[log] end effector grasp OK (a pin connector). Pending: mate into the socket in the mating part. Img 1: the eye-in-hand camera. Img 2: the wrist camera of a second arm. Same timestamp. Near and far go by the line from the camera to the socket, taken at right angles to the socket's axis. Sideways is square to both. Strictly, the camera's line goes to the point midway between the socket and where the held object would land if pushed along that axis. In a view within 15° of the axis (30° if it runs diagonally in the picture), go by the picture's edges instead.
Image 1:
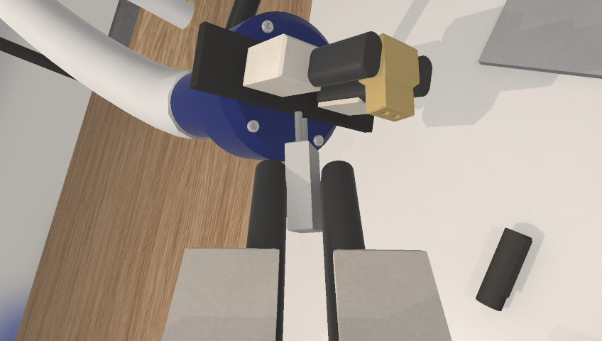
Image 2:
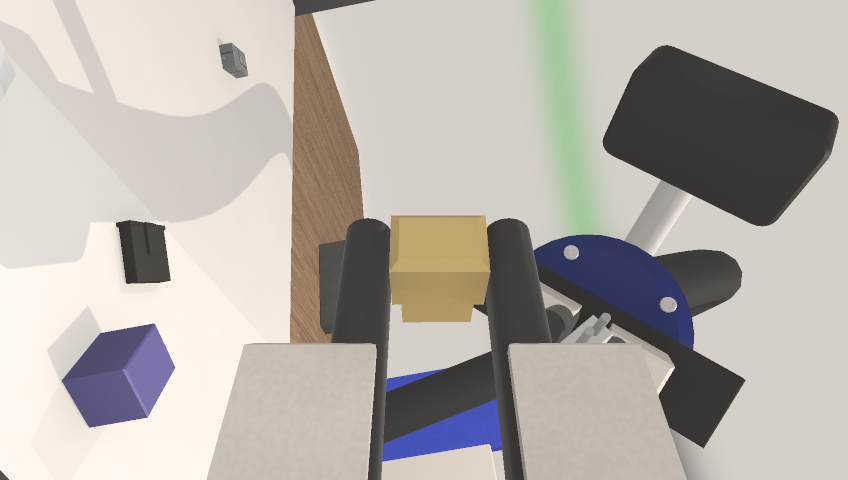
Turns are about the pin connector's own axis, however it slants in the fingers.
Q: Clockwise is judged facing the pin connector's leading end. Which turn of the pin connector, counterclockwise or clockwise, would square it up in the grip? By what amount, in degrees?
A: 17° counterclockwise

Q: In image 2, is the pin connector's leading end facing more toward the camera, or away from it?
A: Toward

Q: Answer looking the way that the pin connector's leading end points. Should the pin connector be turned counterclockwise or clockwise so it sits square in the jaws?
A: Clockwise
